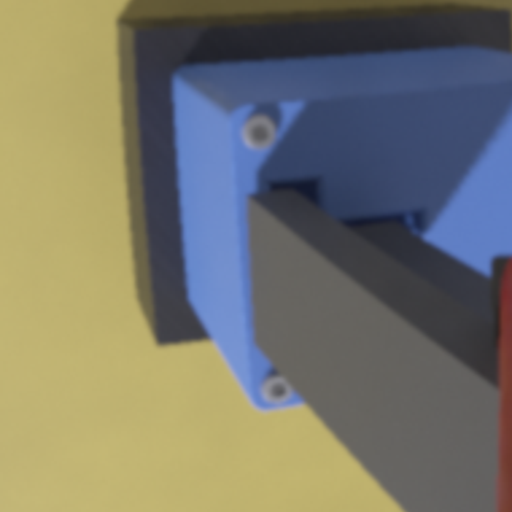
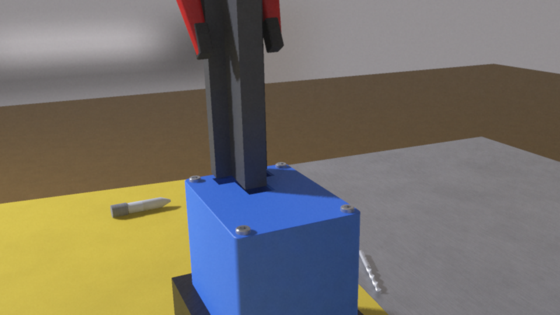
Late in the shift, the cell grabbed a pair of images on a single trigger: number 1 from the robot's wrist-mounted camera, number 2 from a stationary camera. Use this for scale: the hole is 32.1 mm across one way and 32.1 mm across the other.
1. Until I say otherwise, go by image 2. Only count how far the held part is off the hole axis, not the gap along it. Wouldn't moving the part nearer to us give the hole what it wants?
Yes
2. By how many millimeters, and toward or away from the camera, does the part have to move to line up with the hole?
5.6 mm toward the camera.
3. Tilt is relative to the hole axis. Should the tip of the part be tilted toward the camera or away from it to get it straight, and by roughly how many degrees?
Toward the camera, 4°
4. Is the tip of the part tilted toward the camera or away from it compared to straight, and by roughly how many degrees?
Away from the camera, 4°
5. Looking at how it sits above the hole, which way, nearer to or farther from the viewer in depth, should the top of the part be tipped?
Away from the viewer
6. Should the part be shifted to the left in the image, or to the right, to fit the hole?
It should be shifted to the right.
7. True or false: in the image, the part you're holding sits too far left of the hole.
True
